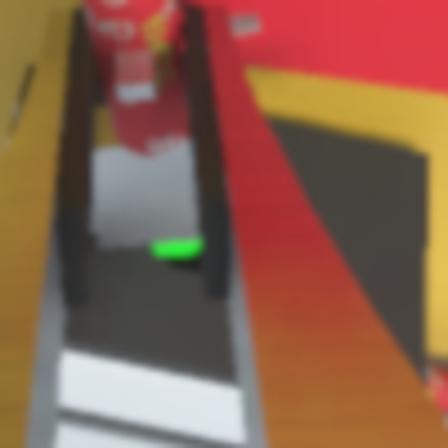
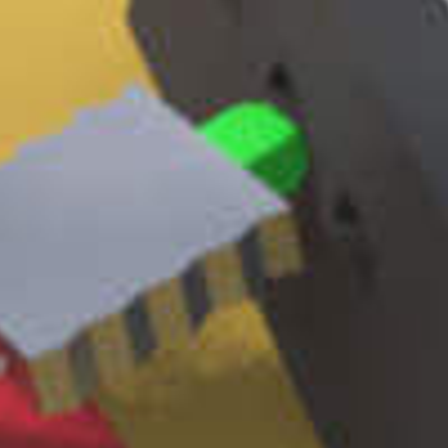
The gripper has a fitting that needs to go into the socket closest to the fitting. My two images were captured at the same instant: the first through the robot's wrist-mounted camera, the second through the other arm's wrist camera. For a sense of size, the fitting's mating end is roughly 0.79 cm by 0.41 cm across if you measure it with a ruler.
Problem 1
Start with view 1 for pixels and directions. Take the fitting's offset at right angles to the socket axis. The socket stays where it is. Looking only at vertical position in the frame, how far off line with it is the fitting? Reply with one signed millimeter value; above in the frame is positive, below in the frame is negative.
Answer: +0.9 mm
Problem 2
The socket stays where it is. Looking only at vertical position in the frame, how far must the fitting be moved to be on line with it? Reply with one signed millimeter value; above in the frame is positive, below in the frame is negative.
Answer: -0.9 mm
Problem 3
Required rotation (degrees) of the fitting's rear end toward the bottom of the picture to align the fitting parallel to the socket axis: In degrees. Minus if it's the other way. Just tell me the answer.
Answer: 14
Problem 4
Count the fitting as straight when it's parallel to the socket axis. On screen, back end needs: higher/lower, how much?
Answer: Lower, 14°
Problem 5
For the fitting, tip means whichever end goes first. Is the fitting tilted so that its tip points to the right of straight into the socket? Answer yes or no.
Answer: yes
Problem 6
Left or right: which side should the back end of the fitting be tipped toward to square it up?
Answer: Right
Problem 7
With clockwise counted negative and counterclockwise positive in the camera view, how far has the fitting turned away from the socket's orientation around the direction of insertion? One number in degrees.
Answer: +11°
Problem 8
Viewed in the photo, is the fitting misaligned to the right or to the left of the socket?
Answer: Left
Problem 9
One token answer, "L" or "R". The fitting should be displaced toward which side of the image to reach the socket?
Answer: R
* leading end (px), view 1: (176, 244)
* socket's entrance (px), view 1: (191, 254)
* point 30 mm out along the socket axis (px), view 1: (239, 190)
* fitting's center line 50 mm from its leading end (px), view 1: (130, 7)
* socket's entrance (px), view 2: (288, 103)
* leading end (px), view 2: (283, 131)
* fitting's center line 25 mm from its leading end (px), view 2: (6, 296)
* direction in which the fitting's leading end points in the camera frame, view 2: [0.82, -0.46, 0.34]
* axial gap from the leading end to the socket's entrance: 1.2 mm
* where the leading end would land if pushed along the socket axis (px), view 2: (297, 129)
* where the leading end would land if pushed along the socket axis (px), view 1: (175, 246)
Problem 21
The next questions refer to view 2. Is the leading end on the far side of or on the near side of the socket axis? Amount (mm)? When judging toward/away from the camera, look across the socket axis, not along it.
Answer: near side, 1.2 mm
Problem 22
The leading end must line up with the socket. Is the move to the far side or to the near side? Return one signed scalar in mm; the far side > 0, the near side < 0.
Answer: 1.2
